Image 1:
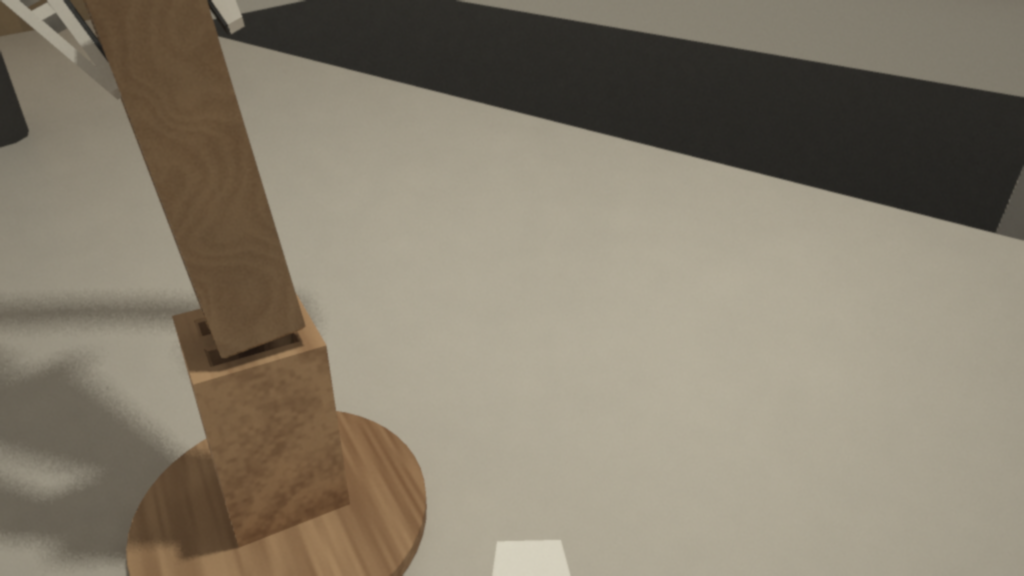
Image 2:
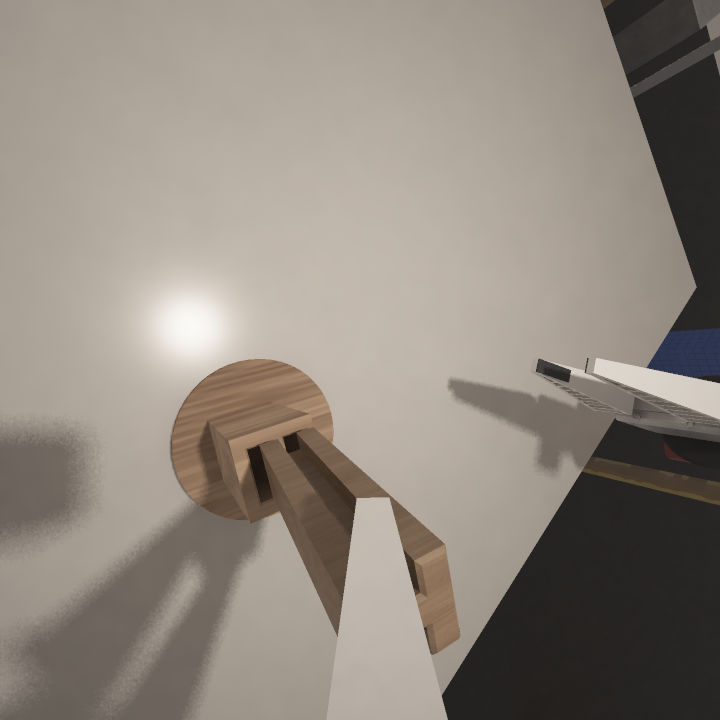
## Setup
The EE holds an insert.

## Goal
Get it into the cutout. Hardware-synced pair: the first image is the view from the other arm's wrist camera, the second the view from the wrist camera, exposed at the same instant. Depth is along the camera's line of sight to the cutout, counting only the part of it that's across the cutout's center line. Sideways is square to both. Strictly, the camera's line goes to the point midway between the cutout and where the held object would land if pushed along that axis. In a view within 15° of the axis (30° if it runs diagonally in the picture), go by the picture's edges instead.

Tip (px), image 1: (255, 327)
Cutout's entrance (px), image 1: (247, 330)
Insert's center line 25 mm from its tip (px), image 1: (233, 263)
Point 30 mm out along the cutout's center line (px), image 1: (230, 255)
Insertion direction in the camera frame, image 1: [-0.01, 0.84, 0.54]
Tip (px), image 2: (292, 460)
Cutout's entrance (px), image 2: (281, 466)
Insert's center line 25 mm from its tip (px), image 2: (306, 479)
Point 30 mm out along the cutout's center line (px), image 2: (301, 482)
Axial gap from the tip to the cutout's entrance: 3.9 mm
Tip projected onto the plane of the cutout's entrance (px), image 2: (290, 458)
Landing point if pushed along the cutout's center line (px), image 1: (257, 336)
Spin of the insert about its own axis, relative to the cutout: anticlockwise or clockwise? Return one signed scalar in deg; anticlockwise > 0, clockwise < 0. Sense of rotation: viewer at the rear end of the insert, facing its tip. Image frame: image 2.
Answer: 1
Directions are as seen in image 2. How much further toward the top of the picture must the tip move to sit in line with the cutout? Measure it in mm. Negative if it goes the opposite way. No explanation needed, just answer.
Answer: -3.6
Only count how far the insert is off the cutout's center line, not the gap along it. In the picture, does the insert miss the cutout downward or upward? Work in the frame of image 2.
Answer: It misses upward in the picture.
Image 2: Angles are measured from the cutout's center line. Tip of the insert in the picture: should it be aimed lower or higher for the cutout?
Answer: lower
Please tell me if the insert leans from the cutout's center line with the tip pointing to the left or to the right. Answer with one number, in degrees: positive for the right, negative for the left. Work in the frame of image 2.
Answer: 5
